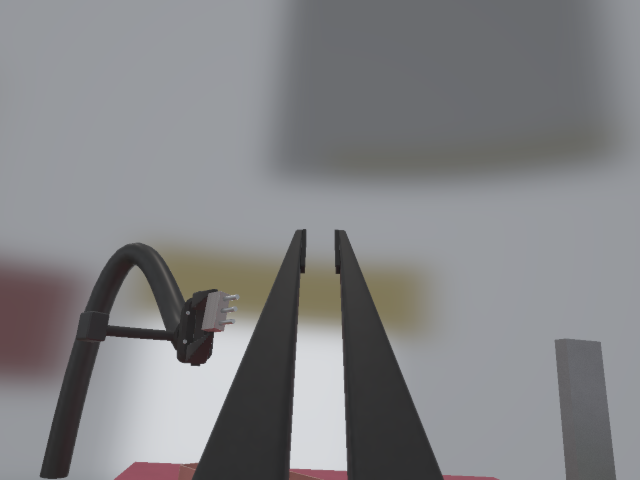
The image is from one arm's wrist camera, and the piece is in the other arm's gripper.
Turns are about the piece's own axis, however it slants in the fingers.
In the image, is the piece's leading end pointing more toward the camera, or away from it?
Toward
